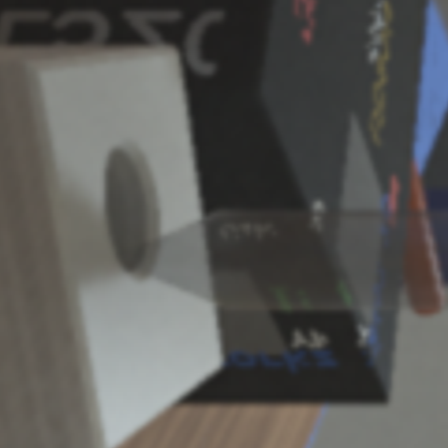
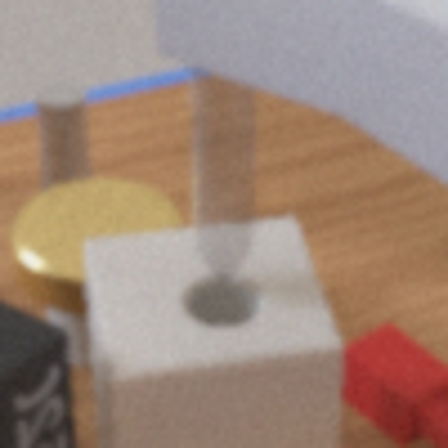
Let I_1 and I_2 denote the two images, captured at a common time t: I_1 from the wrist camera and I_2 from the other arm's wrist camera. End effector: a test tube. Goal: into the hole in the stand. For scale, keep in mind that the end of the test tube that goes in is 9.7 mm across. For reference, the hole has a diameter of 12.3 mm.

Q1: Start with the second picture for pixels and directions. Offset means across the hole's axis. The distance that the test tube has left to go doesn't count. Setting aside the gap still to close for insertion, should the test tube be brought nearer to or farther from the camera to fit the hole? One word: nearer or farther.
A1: nearer
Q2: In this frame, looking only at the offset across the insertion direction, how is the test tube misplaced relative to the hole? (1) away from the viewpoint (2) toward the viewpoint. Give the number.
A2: 1
